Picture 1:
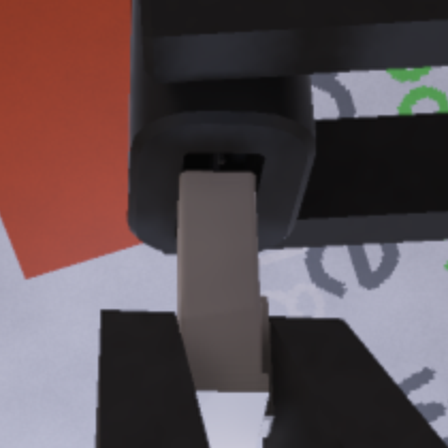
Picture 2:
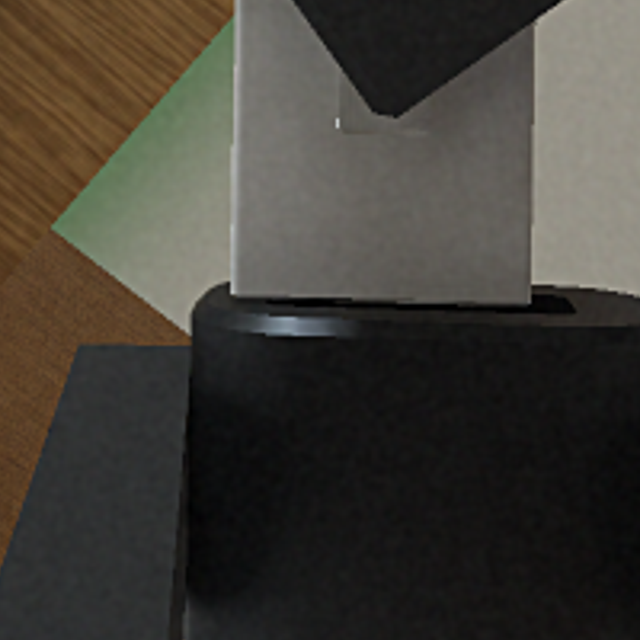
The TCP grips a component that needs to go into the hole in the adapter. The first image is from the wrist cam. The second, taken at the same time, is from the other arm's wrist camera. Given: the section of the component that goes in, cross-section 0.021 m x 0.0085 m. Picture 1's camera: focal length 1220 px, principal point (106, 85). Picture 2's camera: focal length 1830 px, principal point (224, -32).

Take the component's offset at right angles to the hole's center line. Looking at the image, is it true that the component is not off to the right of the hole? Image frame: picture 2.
Yes
